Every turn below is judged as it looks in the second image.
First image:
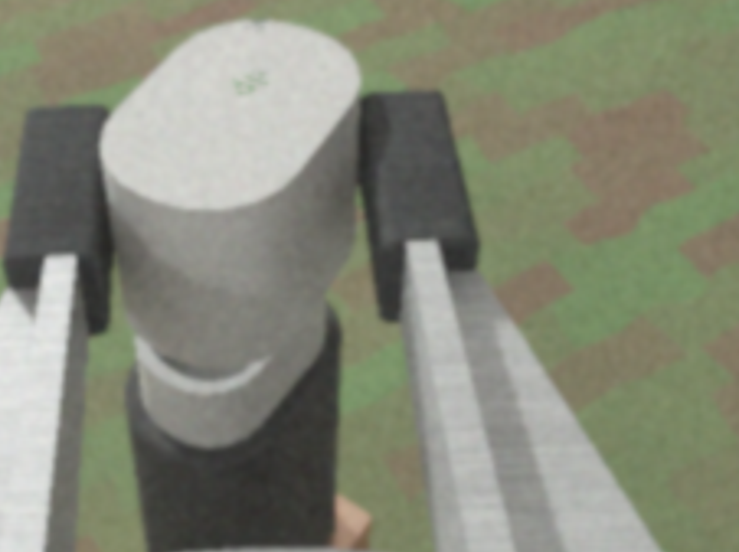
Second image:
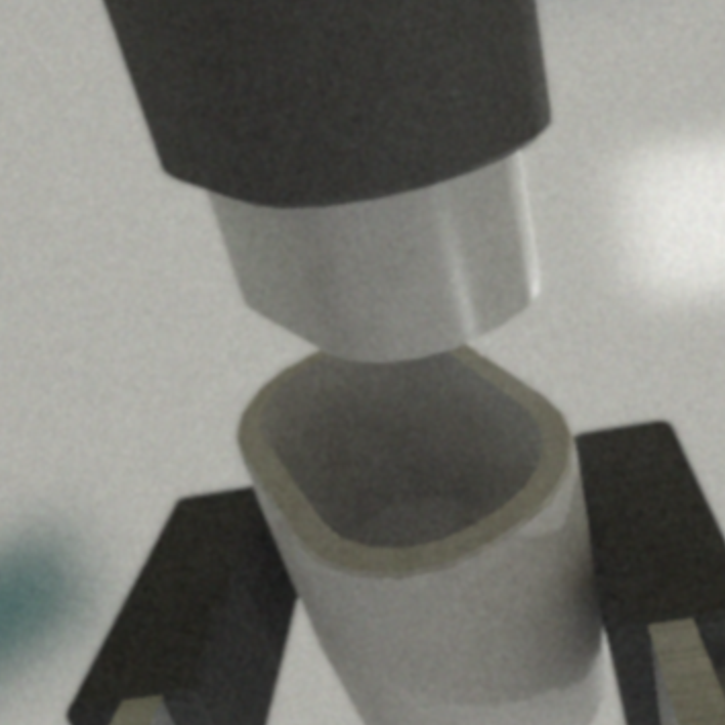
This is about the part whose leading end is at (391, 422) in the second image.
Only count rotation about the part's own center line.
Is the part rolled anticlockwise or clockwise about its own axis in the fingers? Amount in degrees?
Anticlockwise, 32°
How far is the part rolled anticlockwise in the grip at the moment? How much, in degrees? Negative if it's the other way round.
32
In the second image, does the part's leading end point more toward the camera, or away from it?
Toward
